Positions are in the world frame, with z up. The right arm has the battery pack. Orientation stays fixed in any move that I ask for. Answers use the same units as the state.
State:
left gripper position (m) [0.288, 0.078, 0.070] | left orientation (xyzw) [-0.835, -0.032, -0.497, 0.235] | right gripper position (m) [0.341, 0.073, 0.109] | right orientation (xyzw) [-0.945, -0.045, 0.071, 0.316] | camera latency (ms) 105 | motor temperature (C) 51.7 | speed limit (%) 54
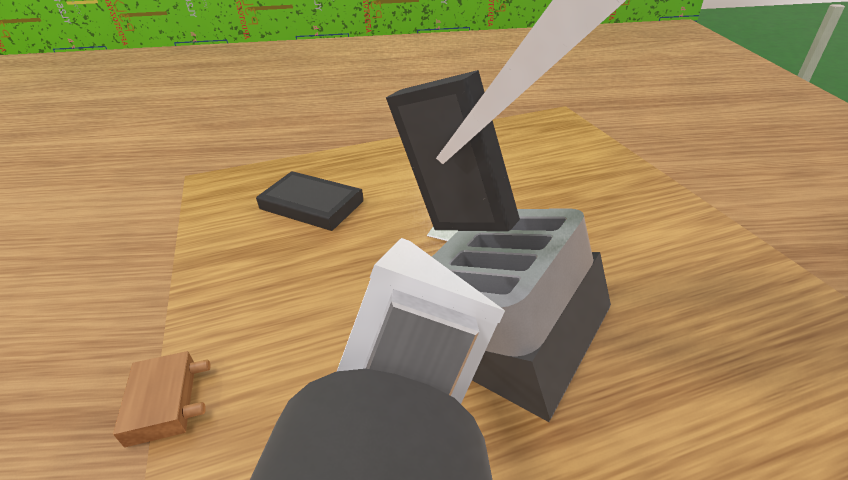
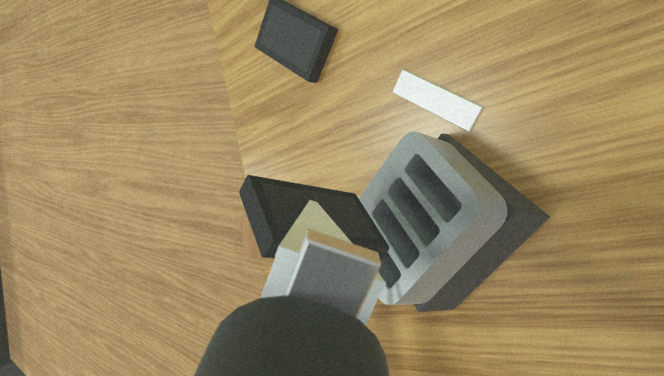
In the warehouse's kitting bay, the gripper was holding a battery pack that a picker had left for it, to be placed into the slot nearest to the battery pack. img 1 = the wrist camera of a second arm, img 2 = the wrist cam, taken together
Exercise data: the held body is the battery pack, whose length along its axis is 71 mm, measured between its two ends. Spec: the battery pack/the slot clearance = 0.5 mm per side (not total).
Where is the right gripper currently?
[0.341, 0.073, 0.109]

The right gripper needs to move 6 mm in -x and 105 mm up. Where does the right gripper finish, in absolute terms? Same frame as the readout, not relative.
[0.335, 0.073, 0.214]

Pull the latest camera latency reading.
105 ms
